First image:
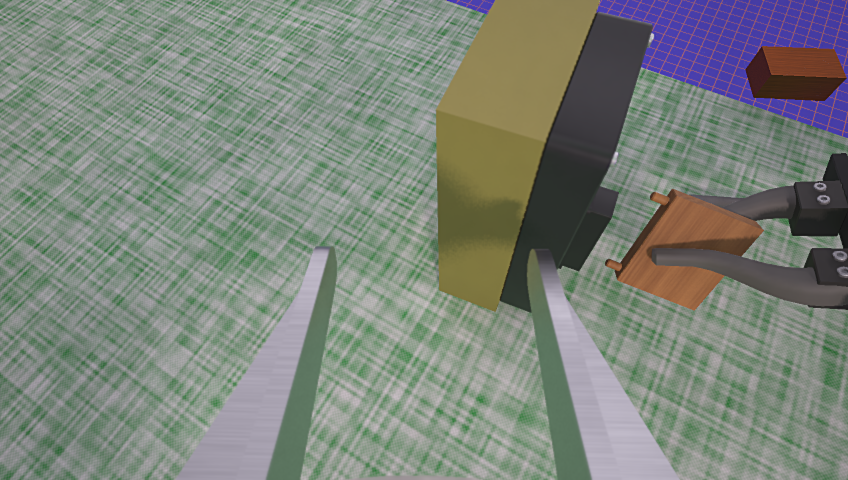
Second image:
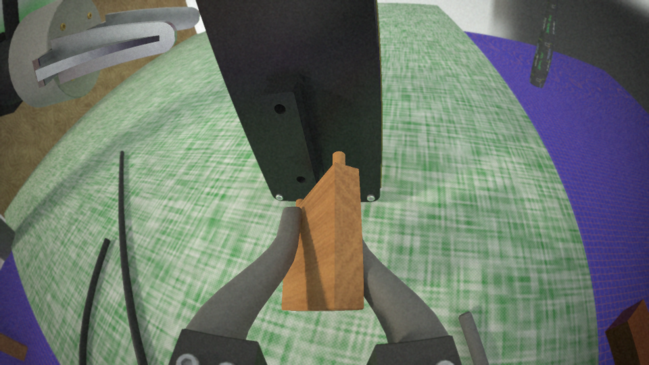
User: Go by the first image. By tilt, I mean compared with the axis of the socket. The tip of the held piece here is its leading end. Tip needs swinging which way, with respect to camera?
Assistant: Away from the camera.
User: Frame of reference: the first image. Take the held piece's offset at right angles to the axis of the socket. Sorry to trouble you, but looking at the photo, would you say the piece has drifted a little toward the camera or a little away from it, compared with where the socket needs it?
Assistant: away
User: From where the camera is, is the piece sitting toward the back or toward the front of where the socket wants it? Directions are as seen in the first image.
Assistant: back
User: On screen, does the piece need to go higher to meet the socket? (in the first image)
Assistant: No
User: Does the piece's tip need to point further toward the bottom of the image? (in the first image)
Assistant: Yes
